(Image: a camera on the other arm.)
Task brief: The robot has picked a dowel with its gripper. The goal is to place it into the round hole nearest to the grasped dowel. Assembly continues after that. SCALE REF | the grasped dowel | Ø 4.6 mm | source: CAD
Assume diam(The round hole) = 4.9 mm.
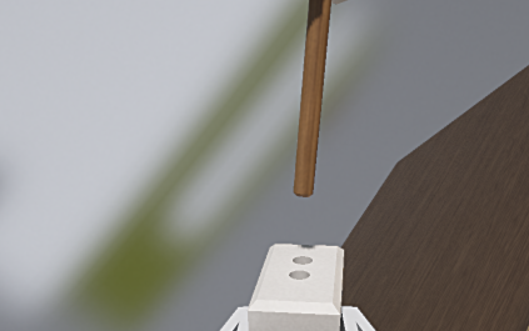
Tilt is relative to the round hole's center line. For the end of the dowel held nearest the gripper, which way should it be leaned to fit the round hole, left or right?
left
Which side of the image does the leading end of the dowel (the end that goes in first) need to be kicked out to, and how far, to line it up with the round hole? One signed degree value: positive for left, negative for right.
-5°
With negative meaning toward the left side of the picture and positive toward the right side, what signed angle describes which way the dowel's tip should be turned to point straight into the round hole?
+5°
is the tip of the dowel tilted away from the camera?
no
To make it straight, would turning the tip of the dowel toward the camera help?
No
